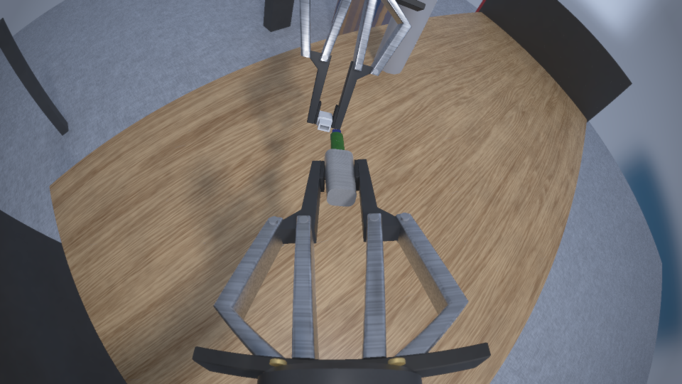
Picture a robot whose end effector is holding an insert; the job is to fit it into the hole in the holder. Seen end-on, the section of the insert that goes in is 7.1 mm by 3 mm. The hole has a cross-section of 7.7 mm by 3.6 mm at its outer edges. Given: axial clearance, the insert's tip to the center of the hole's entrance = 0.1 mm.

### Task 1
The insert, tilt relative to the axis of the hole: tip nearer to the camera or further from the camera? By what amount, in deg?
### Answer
0.0°
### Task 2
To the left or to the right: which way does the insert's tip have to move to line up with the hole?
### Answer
left
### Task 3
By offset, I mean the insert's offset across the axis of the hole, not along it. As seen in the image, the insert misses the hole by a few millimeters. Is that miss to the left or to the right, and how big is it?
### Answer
To the right, 10 mm
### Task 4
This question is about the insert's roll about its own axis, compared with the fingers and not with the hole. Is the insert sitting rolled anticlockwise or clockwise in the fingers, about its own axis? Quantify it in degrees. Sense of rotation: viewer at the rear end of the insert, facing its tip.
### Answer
Hard to tell from this view: probably between 16.0° clockwise and 15.0° anticlockwise. A closer look or another angle would help.
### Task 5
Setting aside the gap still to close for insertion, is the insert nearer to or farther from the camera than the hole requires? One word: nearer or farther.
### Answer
farther
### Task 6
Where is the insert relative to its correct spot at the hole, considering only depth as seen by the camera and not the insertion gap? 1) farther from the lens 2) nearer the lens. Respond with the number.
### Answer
1
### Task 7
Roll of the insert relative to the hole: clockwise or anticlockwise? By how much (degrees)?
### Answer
Hard to tell from this view: somewhere between 20.0° clockwise and 11.0° anticlockwise. I'd look again from closer, or from another side.
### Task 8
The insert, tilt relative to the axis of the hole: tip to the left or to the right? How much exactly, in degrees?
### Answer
0.0°
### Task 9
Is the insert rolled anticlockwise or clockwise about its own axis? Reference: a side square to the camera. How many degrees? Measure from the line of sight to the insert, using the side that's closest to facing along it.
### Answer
Can't tell exactly from this view: somewhere between 39.0° clockwise and 8.0° clockwise. I'd look again from closer, or from another side.
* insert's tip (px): x=336, y=130
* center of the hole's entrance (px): x=324, y=127
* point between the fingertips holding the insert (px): x=339, y=166
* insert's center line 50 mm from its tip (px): x=338, y=163
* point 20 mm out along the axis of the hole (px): x=324, y=139
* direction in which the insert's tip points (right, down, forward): [-0.05, -0.64, 0.77]
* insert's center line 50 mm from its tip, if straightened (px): x=338, y=163
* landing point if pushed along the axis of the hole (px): x=336, y=130
